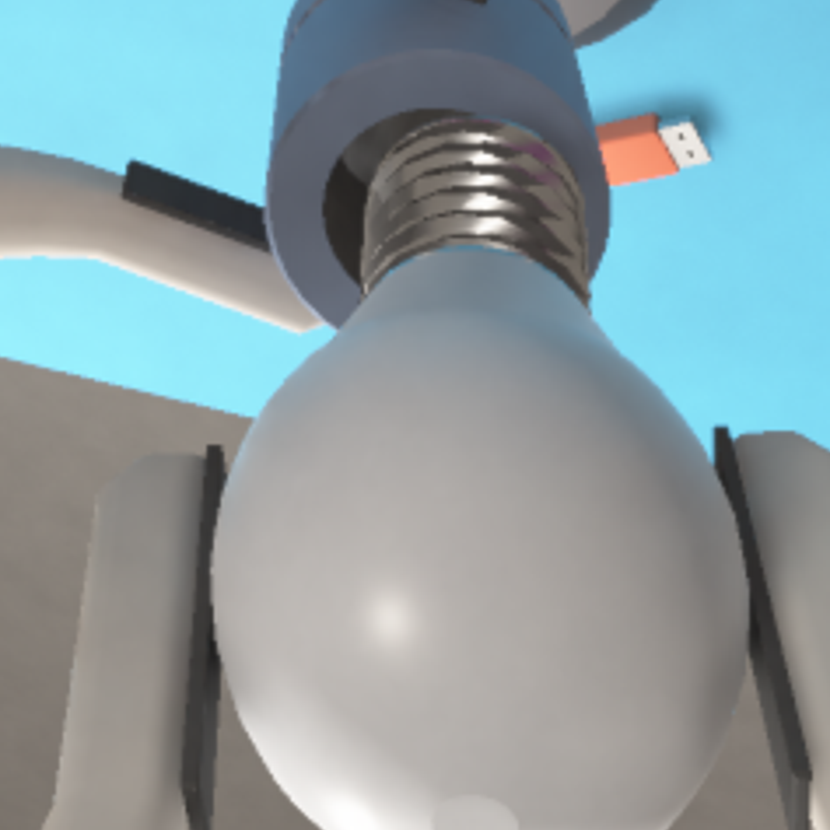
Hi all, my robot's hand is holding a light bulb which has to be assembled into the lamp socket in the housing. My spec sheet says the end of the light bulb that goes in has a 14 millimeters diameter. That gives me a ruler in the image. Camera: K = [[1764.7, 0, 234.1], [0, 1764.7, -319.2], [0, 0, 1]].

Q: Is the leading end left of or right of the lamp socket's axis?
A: right
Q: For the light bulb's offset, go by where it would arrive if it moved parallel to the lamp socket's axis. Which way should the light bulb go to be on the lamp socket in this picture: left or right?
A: left
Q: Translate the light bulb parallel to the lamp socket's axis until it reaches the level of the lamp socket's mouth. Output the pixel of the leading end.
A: (474, 192)
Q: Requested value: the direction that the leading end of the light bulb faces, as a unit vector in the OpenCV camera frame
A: [0.13, -0.34, 0.93]
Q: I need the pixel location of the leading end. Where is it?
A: (474, 200)
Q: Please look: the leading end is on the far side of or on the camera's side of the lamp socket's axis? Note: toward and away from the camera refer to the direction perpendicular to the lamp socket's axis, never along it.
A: camera's side
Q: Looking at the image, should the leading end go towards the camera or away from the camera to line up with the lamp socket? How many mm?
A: away, 1.3 mm
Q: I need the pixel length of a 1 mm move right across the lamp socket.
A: 15.3
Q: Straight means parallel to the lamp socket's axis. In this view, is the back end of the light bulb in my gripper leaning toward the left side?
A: Yes
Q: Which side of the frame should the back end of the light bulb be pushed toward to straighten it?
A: Right
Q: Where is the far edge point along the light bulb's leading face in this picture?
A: (482, 286)
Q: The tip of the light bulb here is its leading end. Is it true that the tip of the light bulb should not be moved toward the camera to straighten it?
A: Yes
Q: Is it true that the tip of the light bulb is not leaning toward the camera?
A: No
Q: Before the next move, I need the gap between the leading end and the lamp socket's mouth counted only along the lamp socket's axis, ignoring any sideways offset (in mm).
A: 1.0 mm
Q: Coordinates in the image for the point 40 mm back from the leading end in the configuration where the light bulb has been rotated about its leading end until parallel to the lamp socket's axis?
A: (527, 679)
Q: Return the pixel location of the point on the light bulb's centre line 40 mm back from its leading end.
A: (475, 767)
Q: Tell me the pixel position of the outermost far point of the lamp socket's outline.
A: (445, 314)
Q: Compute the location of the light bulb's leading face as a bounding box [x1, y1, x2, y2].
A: [371, 111, 580, 285]
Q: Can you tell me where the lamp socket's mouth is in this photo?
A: (436, 212)
